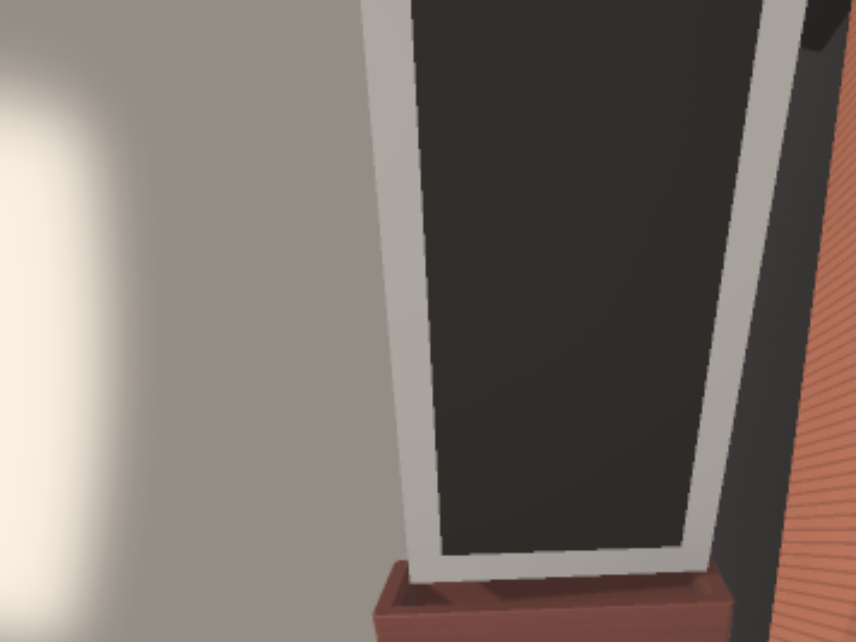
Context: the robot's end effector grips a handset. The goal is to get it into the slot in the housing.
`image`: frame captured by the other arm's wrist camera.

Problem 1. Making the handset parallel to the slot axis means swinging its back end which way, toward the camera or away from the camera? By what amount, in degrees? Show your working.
If it were straight, the handset would be seen about 63° from end-on
It's seen about 60° from end-on
Its back end leans 63 - 60 = 3° toward the camera, so its tip points away from the camera
Answer: Away, 3°

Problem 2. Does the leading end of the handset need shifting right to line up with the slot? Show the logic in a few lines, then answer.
Tip at (558, 561), slot at (552, 579)
Gap along the axis ≈ 4.1 mm
Pushed straight in, it lands at (559, 581)
Its miss has a component of 7.0 px right
Scale that way ≈ 5.58 px/mm
Offset = 7.0 / 5.58 = 1.3 mm
Answer: No

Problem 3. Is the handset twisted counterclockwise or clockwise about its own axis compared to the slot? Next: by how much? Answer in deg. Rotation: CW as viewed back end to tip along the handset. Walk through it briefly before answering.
Across its tip, its midline runs from (411, 567) to (697, 555)
Matched to the slot, that would run from (413, 558) to (701, 564)
So it's rolled about 7° counterclockwise
Answer: Counterclockwise, 7°

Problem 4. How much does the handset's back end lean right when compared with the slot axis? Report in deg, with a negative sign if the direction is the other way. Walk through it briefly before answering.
Tip at (558, 561)
50 mm back along its center line: (573, 248)
If it were straight, that would be at (548, 247)
The difference has a component of 24.1 px right
At about 7.16 px/mm, that's 24.1 / 7.16 = 3.4 mm
Its back end leans asin(3.4 / 50) = 4° that way, so its tip points left
Answer: +4
